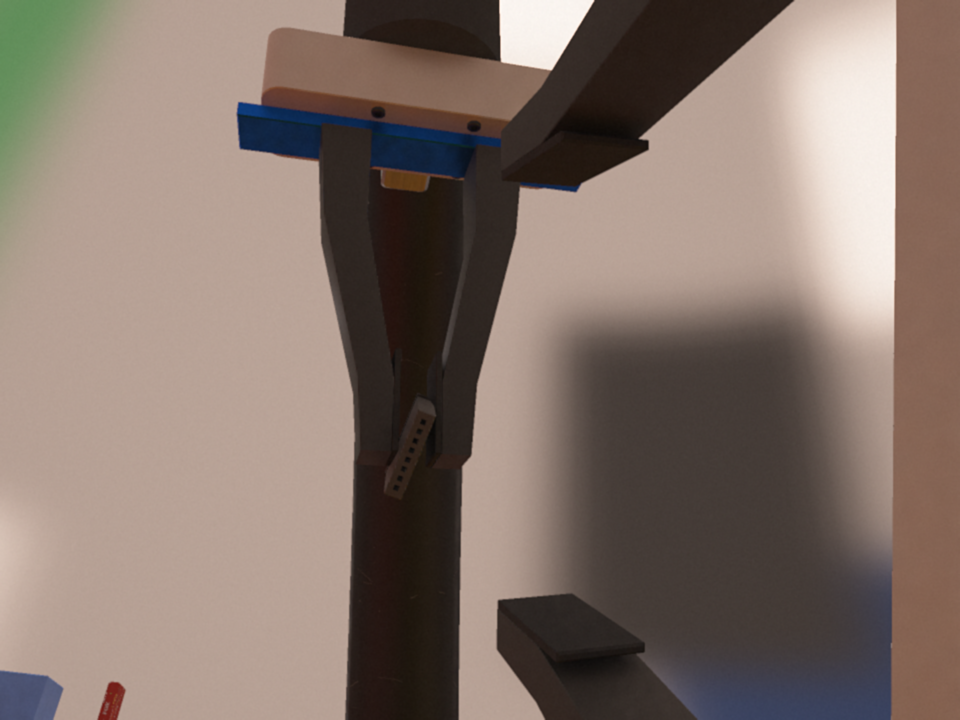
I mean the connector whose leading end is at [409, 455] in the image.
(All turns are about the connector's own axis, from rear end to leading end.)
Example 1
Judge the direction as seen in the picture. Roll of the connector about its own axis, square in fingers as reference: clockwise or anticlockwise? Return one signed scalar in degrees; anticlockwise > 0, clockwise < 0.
-17
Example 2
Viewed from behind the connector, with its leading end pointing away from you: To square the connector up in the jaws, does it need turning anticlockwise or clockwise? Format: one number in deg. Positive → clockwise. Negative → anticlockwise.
17
